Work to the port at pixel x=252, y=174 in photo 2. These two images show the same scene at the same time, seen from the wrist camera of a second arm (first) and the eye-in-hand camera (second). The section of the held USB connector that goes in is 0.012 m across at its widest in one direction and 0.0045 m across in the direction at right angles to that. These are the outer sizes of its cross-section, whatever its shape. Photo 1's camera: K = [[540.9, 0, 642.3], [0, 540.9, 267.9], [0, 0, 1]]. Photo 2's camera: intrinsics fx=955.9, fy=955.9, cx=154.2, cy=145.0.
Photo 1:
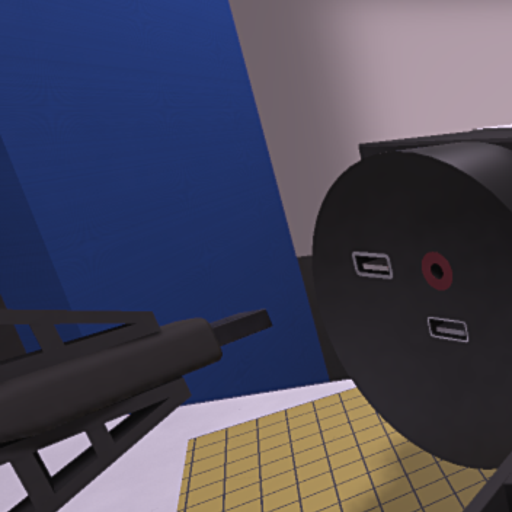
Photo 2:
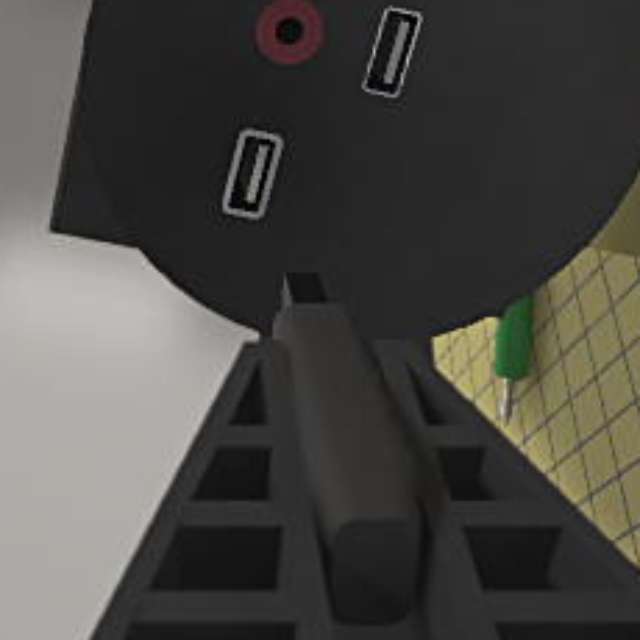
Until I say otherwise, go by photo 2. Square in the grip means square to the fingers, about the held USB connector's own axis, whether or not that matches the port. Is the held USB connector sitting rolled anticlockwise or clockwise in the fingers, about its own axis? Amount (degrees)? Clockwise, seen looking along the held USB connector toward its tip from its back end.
0 degrees
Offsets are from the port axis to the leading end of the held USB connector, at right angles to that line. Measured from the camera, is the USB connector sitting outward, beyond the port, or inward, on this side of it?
Outward
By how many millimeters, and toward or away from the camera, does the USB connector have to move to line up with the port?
10 mm toward the camera.
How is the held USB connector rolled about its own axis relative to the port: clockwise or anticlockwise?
Anticlockwise
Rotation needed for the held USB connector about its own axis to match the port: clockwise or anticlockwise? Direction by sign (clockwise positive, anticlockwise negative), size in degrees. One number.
+12
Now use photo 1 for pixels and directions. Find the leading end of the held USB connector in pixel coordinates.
[256, 319]
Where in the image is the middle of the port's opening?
[372, 265]
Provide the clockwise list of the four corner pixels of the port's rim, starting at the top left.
[354, 255], [386, 257], [390, 275], [358, 272]
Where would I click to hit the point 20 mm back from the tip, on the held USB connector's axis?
[155, 356]
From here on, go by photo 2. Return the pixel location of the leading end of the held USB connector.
[298, 312]
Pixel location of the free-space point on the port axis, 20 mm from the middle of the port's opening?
[265, 226]
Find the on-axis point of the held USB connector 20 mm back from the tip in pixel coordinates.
[323, 398]
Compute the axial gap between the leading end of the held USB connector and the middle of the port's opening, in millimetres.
27
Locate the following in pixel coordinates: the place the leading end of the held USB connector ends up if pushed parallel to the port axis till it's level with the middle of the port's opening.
[274, 229]
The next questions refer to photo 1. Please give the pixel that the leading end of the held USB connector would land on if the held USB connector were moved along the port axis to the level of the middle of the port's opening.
[355, 283]
